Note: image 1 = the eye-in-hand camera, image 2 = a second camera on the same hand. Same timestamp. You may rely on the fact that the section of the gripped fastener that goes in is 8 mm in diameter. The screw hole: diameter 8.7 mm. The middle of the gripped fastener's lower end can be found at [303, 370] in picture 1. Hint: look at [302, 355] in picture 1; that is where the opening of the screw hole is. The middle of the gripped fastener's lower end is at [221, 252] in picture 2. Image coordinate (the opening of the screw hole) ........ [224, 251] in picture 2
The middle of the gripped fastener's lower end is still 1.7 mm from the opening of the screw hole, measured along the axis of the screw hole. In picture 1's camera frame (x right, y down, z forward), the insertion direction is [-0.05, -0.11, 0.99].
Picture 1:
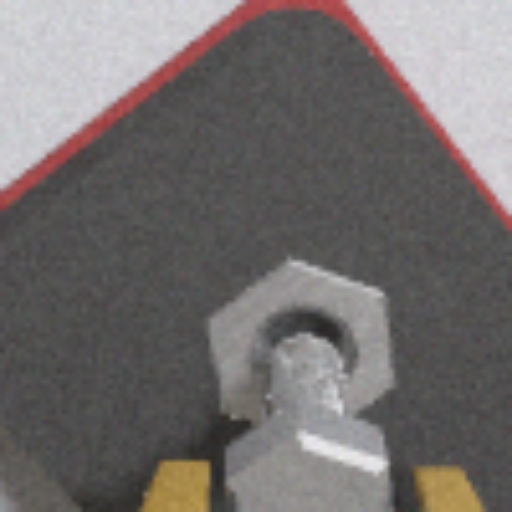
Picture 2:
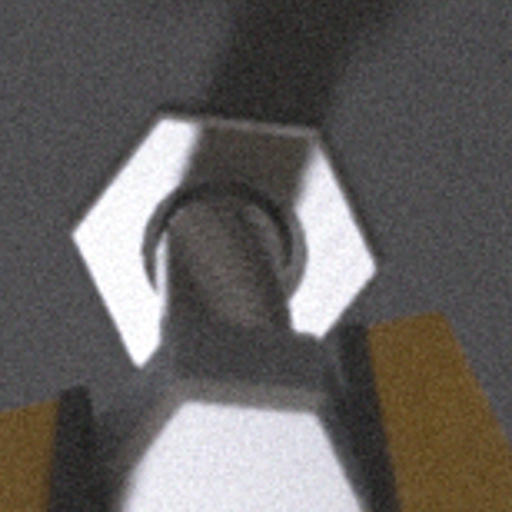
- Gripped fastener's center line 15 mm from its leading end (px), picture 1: [307, 441]
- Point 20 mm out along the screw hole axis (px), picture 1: [321, 445]
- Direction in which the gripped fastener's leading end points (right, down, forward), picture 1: [0.00, -0.13, 0.99]
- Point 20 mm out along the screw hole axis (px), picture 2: [219, 432]
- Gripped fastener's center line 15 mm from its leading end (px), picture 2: [229, 375]
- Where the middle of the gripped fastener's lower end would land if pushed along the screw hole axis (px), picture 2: [221, 239]
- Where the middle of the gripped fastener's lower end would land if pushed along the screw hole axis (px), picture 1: [302, 363]
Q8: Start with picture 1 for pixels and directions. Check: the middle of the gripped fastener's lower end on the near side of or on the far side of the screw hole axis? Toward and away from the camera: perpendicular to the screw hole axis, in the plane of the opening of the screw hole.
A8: Far side
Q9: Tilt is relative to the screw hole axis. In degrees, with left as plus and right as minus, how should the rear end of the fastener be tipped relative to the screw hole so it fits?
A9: -3°
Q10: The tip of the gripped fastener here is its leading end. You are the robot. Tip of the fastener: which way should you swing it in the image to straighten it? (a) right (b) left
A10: b
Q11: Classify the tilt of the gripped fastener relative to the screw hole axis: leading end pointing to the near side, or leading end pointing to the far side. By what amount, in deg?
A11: 1 deg to the near side
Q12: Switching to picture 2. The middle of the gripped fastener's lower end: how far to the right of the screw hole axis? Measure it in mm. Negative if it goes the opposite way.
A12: 0
